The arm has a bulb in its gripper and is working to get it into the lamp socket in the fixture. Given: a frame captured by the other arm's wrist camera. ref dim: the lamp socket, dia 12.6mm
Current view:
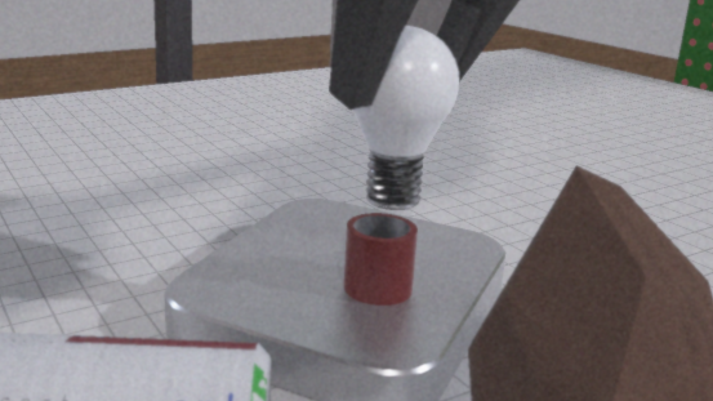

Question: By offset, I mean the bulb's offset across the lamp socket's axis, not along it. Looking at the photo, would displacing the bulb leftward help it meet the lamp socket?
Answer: Yes
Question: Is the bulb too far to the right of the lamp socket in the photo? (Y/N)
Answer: Y
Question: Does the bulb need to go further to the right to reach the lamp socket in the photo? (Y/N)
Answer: N
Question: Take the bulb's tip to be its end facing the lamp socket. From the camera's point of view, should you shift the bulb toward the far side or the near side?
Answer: The far side
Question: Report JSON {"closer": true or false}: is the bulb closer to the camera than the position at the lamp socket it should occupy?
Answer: {"closer": true}
